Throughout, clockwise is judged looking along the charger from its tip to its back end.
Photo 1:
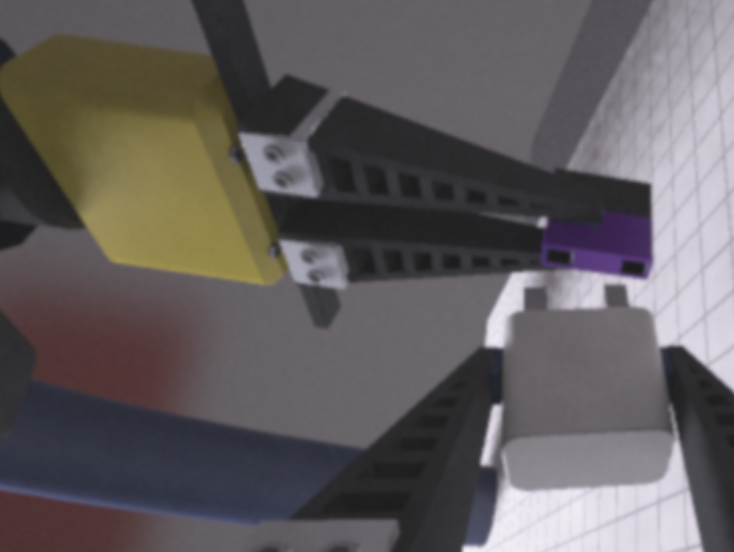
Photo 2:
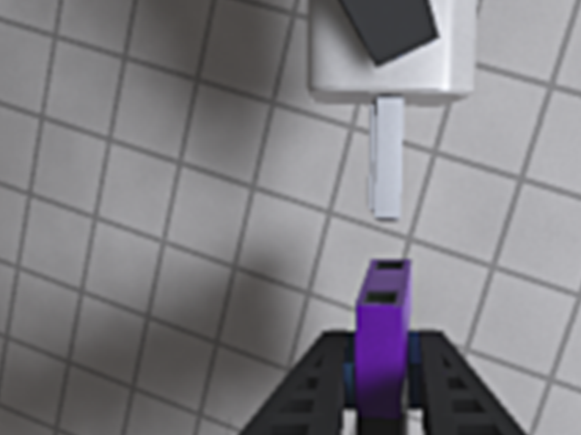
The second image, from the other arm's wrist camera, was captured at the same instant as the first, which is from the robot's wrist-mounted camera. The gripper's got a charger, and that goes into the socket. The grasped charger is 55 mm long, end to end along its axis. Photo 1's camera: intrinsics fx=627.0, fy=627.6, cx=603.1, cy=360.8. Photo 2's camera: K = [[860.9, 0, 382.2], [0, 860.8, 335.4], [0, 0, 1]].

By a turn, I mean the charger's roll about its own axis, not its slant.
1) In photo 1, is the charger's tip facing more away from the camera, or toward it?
Away
